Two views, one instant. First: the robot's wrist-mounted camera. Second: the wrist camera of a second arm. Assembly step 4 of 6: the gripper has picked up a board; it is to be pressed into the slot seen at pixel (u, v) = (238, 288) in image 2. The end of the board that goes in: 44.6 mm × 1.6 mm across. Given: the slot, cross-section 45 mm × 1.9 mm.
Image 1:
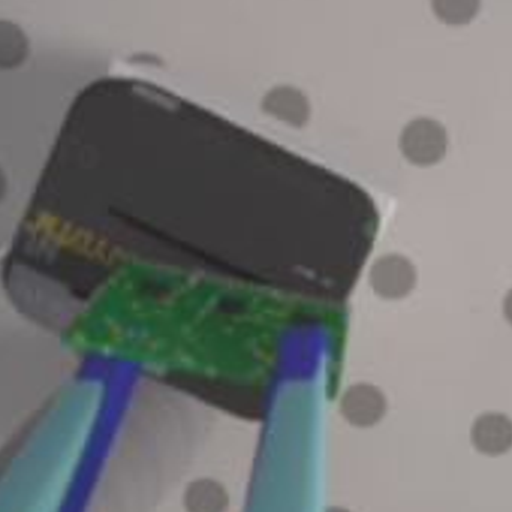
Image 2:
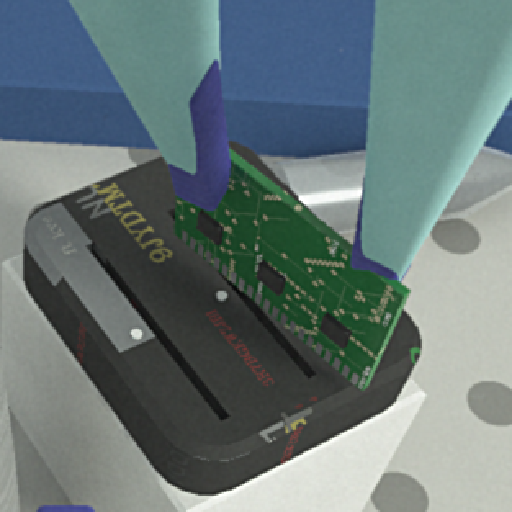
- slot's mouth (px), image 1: (207, 258)
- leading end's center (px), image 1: (240, 283)
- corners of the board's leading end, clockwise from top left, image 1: (128, 255), (350, 303), (348, 311), (127, 263)
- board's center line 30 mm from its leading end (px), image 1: (205, 357)
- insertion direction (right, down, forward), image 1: [0.00, -0.16, 0.99]
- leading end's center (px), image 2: (267, 307)
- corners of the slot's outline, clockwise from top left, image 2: (167, 211), (175, 208), (316, 374), (308, 378)
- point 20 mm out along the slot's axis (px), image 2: (258, 213)
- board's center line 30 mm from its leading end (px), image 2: (287, 215)
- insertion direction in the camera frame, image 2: [-0.02, 0.56, 0.83]
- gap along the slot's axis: 4.3 mm
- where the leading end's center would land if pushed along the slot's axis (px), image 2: (262, 322)
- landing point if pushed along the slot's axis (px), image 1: (244, 279)
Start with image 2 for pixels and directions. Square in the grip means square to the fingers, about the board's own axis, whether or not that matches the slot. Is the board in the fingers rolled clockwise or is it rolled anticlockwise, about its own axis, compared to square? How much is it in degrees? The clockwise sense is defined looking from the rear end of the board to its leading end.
clockwise, 14°
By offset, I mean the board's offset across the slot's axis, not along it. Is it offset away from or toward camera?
Toward
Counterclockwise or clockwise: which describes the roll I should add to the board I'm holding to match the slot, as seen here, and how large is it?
Clockwise, 13°.
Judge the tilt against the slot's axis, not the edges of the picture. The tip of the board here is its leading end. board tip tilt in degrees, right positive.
3
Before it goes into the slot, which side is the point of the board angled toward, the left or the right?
It's angled toward the right.
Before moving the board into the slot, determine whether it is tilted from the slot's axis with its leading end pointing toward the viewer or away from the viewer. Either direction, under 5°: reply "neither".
away
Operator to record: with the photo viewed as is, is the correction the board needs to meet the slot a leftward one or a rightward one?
Leftward
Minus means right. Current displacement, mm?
-5.9 mm
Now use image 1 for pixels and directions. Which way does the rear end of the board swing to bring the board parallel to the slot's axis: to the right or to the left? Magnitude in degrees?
left, 1°
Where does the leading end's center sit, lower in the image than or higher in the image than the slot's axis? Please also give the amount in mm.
lower, 4.3 mm
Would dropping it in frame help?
No
